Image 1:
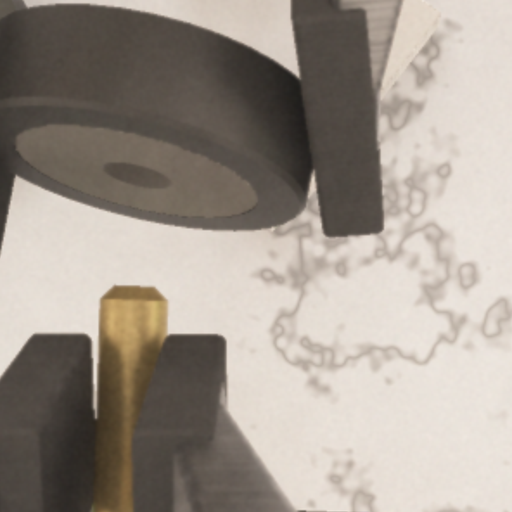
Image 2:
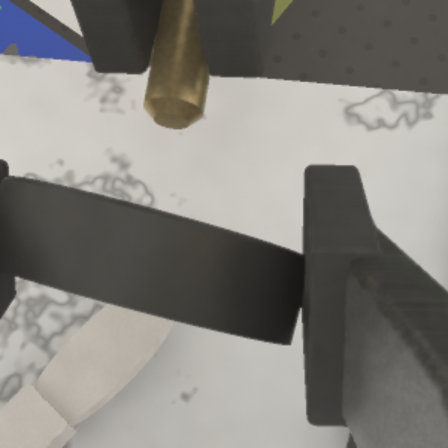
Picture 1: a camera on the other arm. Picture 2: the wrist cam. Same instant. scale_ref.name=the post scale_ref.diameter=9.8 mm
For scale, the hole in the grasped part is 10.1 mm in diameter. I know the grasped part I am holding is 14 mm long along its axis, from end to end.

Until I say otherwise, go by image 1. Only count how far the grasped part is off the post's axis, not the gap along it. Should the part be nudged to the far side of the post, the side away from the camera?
No
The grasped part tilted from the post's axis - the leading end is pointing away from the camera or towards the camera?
Towards
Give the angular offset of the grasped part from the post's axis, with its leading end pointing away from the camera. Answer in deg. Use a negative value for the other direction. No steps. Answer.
-11.5
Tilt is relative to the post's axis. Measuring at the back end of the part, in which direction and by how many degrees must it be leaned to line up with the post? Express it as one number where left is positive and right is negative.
+10.8°
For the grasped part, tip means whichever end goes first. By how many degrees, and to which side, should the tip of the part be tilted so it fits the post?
10.8° to the right
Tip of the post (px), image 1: x=134, y=285
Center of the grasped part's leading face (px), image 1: x=137, y=175
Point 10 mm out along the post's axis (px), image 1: x=136, y=214
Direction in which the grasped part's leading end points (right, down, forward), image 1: [-0.20, 0.96, -0.18]
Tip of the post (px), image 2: x=171, y=121
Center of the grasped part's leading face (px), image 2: x=159, y=218
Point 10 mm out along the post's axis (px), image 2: x=161, y=180
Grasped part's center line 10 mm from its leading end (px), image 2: x=142, y=280
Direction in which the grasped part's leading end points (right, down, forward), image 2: [0.26, -0.96, 0.11]
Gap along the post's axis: 15.7 mm
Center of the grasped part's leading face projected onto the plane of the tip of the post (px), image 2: x=175, y=126
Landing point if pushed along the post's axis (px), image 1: x=133, y=285
